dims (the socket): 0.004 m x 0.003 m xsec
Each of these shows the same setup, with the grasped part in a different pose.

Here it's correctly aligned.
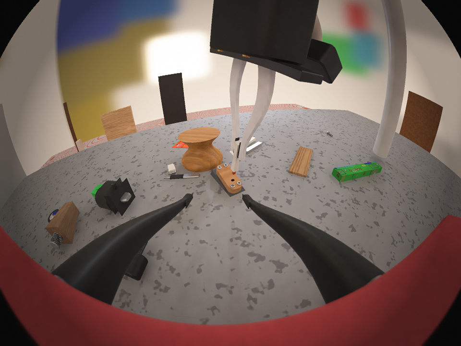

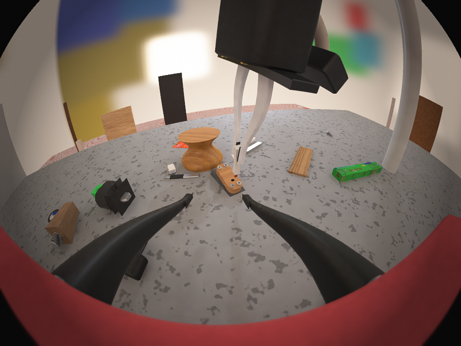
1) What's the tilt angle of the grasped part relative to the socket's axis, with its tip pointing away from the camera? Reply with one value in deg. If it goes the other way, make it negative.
2
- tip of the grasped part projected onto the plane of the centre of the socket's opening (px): (235, 179)
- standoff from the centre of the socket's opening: 0.66 cm

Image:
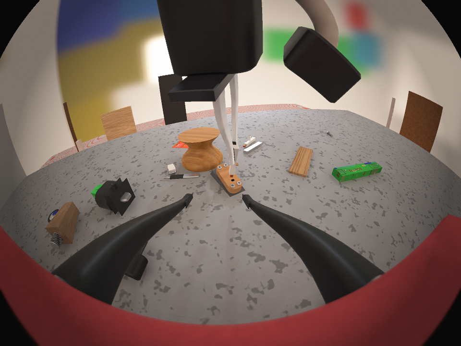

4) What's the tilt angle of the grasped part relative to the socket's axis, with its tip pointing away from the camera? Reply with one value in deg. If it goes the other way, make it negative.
1
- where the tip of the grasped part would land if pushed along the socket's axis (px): (230, 180)
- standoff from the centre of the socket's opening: 0.72 cm

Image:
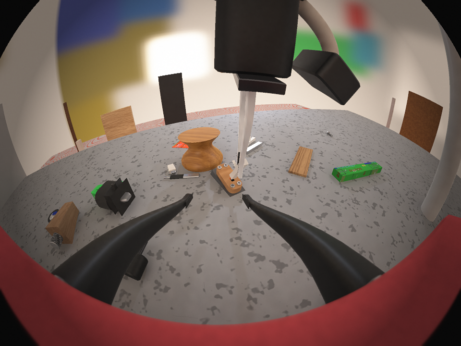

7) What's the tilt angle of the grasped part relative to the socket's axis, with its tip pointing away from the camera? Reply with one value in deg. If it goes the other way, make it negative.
17
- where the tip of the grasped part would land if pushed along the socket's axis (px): (230, 178)
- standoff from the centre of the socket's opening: 0.06 cm

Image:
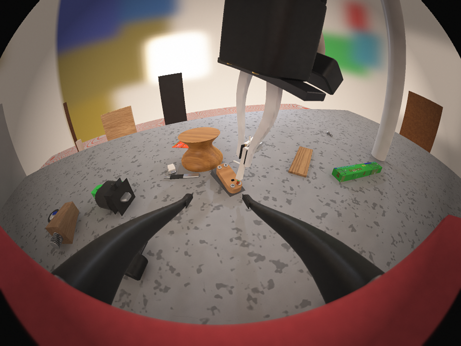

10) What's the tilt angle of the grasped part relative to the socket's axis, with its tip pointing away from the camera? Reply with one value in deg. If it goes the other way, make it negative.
-20
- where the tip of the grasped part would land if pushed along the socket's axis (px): (237, 185)
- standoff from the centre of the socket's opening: 0.29 cm

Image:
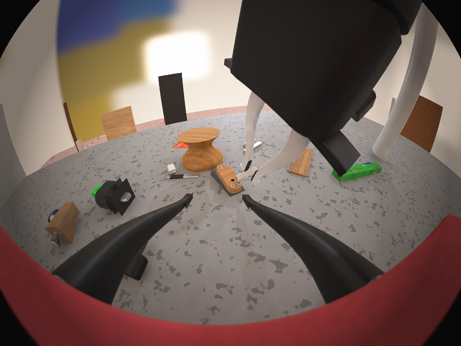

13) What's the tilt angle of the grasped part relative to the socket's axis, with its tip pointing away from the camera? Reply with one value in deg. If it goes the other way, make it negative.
27
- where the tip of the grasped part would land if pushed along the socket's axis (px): (236, 179)
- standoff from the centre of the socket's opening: 0.31 cm

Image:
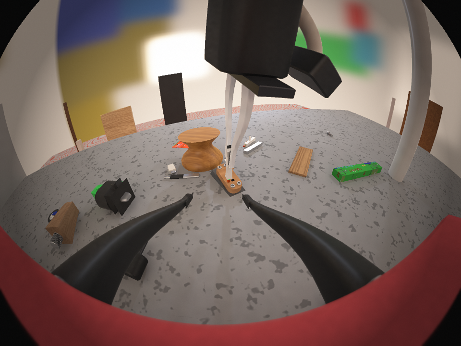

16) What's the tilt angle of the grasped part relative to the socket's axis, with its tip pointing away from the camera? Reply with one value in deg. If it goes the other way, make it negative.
-6
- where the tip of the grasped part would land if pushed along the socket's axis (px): (228, 182)
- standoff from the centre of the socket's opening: 0.03 cm
